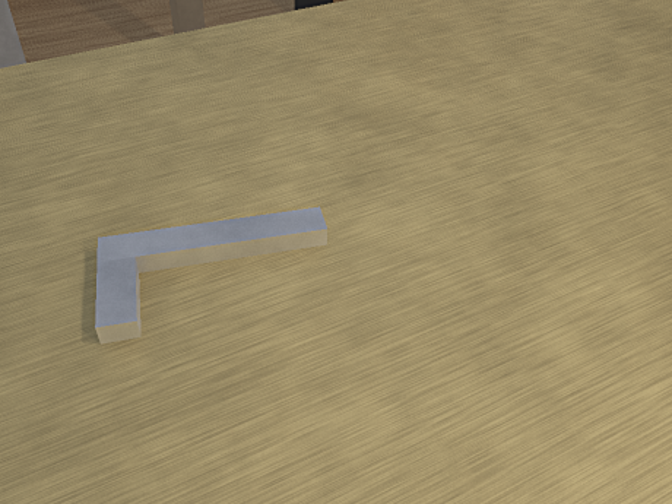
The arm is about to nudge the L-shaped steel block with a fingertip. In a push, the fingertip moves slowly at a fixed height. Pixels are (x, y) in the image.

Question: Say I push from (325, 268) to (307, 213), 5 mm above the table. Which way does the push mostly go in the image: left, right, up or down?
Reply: up

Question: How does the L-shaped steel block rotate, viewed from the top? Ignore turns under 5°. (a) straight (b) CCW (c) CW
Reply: b
